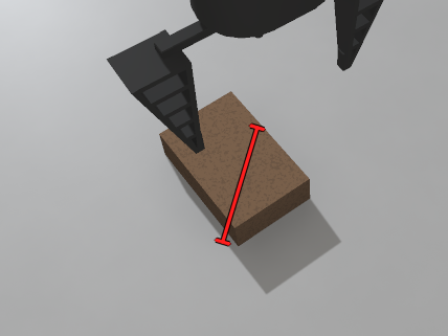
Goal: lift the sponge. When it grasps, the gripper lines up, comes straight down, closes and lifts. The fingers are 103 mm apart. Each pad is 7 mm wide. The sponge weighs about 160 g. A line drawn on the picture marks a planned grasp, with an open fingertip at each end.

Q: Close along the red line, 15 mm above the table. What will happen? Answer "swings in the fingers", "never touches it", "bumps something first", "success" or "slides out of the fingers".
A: bumps something first
